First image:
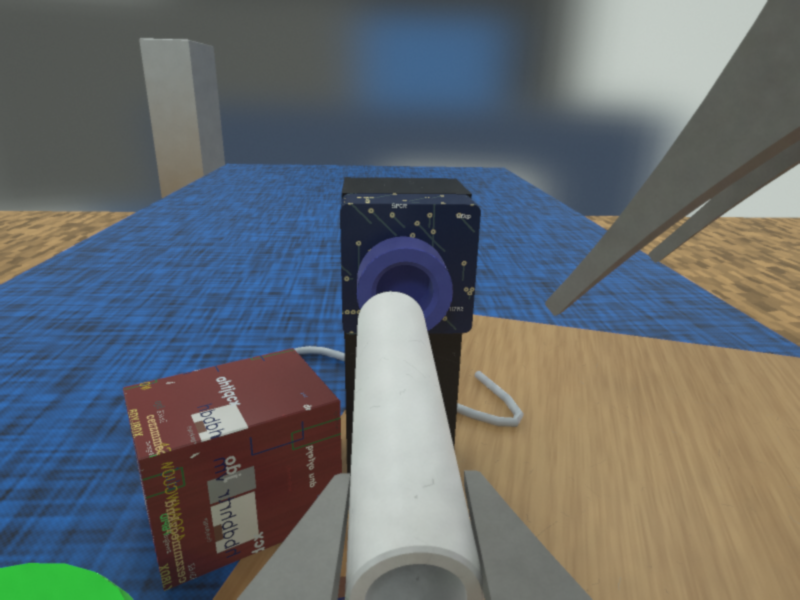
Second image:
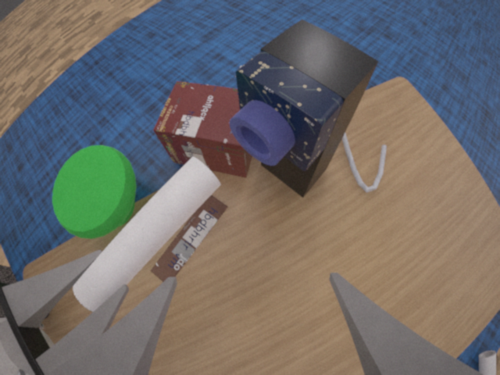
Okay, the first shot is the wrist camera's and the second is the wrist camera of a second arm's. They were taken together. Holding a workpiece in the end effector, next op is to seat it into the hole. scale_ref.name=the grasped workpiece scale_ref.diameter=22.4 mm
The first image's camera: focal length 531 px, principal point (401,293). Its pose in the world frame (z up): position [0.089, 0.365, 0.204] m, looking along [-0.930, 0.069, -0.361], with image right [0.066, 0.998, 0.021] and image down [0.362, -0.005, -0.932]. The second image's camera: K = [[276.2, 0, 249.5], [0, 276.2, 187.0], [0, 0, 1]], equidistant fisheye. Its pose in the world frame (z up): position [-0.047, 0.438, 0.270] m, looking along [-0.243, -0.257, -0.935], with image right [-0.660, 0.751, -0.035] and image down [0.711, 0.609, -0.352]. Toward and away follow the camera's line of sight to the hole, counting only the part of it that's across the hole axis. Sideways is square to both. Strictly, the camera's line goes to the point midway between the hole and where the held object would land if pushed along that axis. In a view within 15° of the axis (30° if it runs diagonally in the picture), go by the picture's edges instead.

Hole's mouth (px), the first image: (405,294)
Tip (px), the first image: (391,322)
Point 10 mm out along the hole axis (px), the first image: (407,303)
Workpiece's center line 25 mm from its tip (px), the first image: (394,359)
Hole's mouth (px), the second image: (252,142)
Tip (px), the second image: (206,171)
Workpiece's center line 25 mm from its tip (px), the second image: (175,203)
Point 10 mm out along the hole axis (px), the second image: (241,154)
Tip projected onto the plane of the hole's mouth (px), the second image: (243,134)
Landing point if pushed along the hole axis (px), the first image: (387,289)
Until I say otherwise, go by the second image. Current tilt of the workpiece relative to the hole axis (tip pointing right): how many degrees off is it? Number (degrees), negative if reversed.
0
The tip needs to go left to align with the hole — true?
No
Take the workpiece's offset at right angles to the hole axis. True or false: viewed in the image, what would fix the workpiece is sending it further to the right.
True
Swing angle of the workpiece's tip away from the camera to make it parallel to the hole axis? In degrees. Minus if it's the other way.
1
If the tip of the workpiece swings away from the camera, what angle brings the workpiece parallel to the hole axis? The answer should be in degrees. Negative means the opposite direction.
1
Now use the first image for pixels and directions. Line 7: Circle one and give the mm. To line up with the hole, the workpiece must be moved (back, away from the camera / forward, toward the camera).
Back, away from the camera, 3.1 mm
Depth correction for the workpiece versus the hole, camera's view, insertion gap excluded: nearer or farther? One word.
farther
